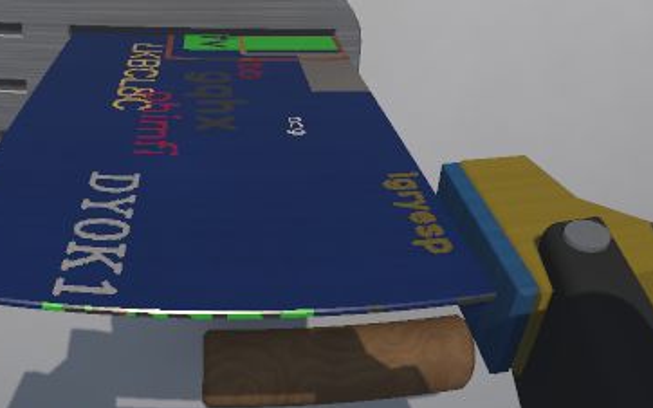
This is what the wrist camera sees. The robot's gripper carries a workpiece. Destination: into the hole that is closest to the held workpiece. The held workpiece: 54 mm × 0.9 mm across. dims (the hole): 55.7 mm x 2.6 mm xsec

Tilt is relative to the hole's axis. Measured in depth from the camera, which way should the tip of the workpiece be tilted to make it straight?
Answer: Toward the camera
